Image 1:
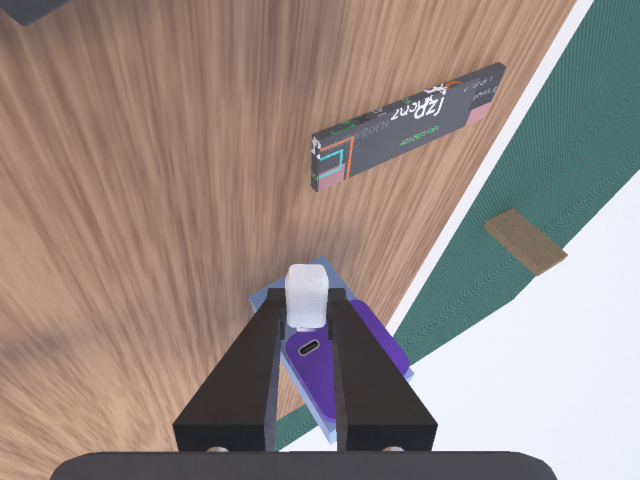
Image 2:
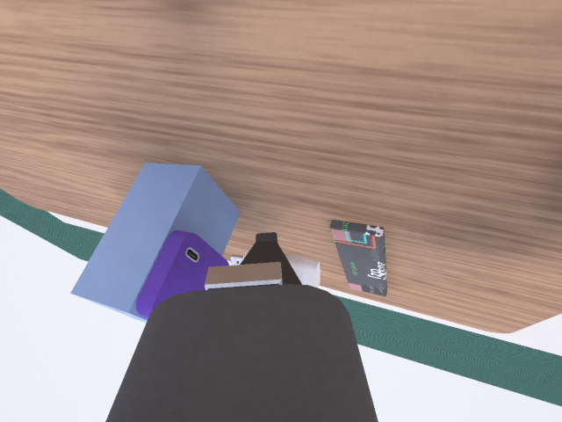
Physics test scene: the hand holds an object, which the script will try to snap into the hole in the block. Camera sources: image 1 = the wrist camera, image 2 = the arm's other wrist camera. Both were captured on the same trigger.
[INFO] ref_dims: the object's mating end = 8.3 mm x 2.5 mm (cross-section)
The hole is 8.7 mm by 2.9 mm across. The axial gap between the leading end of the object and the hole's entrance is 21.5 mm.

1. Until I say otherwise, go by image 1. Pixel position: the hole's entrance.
(308, 347)

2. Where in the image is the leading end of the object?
(306, 328)

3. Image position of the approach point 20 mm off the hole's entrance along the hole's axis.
(306, 330)

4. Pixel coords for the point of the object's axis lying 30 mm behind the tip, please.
(306, 283)

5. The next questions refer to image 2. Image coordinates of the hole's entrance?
(192, 254)

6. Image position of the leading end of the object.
(232, 263)

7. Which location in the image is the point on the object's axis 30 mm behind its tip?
(301, 273)

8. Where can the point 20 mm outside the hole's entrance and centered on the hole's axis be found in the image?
(229, 262)

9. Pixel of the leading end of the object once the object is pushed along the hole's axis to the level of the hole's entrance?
(192, 255)

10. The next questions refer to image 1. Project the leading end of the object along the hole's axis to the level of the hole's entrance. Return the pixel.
(309, 347)

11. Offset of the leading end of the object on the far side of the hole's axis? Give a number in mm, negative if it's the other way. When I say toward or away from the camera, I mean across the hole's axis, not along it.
0.1

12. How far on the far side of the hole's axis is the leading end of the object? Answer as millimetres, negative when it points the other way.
0.1

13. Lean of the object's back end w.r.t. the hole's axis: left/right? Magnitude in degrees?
Right, 4°

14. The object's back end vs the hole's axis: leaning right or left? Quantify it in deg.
Right, 4°

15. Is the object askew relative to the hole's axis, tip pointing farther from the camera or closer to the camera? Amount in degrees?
Closer, 7°

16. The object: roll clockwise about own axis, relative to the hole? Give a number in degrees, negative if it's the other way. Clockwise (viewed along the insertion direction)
32

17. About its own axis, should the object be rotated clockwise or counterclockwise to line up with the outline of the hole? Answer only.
Counterclockwise
